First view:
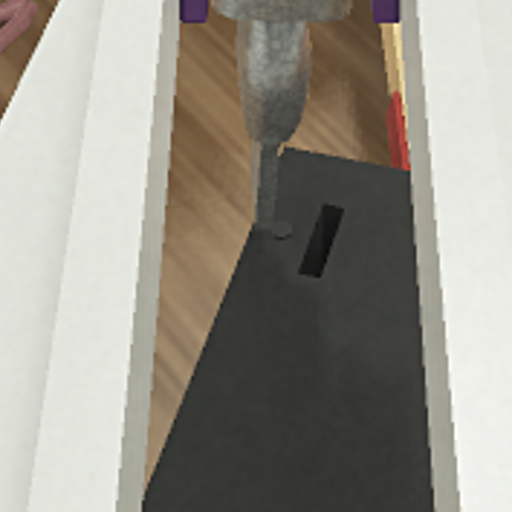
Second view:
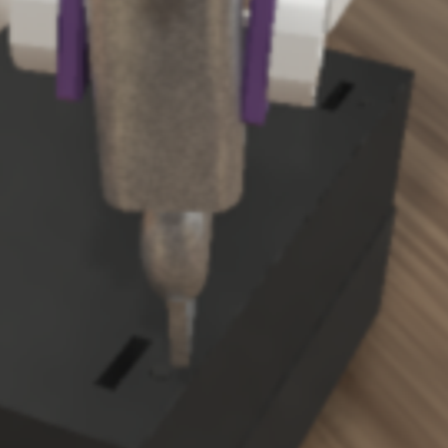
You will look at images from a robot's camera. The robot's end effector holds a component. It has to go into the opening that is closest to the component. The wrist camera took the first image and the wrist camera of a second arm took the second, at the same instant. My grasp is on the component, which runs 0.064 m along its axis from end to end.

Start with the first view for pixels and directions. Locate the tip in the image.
(260, 203)

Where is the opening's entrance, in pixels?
(321, 240)

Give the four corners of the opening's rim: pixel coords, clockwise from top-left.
(323, 203), (345, 208), (320, 278), (297, 273)

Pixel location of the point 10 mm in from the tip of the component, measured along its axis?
(268, 108)

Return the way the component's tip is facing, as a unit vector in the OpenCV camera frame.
[-0.08, 0.92, 0.39]

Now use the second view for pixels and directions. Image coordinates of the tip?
(183, 334)

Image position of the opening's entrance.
(124, 362)

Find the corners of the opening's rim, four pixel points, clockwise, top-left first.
(133, 334), (153, 341), (113, 390), (93, 384)

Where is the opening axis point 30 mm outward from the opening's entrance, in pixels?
(142, 91)

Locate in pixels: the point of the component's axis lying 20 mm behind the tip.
(176, 181)

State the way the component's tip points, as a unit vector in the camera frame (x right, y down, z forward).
[-0.01, 0.74, 0.67]

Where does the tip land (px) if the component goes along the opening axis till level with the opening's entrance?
(180, 371)

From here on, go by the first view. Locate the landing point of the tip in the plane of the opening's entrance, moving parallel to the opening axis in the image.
(261, 238)

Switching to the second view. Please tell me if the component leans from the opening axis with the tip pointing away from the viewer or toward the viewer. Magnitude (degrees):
Away, 12°

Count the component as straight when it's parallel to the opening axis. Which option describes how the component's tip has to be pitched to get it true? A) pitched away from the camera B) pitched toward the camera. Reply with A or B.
B

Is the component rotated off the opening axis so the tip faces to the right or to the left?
Right

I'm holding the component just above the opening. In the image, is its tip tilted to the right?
Yes

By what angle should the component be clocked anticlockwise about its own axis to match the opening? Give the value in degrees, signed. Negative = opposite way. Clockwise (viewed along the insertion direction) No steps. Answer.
-20

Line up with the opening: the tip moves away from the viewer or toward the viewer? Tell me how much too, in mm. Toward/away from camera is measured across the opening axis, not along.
Away, 1 mm
